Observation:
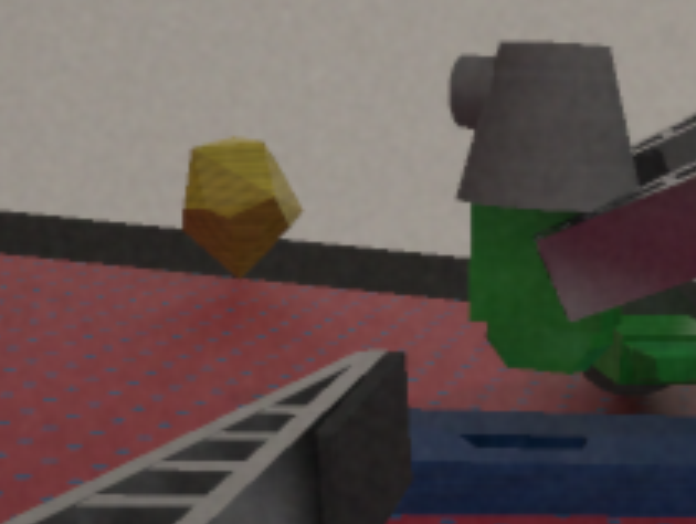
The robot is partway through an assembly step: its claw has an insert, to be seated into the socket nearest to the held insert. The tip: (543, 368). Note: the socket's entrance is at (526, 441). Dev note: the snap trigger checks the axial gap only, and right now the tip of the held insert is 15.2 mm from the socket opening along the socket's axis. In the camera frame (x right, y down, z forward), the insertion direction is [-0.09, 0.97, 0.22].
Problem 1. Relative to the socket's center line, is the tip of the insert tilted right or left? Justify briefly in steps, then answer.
Tip at (543, 368)
50 mm back along its center line: (553, 109)
If it were straight, that would be at (563, 110)
The difference has a component of 10.3 px left
At about 5.31 px/mm, that's 10.3 / 5.31 = 1.9 mm
Its top leans asin(1.9 / 50) = 2° that way, so its tip points right
Answer: right

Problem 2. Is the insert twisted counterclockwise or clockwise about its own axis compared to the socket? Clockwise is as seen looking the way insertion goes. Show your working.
Across its tip, its midline runs from (504, 364) to (583, 372)
Matched to the socket, that would run from (501, 368) to (584, 368)
So it's rolled about 29° clockwise
Answer: clockwise

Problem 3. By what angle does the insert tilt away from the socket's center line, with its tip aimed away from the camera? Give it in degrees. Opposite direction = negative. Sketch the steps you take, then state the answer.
If it were straight, the insert would be seen about 76° from end-on
It's seen about 79° from end-on
Its top leans 79 - 76 = 3° away from the camera, so its tip points toward the camera
Answer: -3
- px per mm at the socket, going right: 5.1
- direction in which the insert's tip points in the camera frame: [-0.05, 0.98, 0.18]
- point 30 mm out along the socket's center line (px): (537, 293)
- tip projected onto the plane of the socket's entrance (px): (537, 442)
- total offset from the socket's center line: 2.2 mm
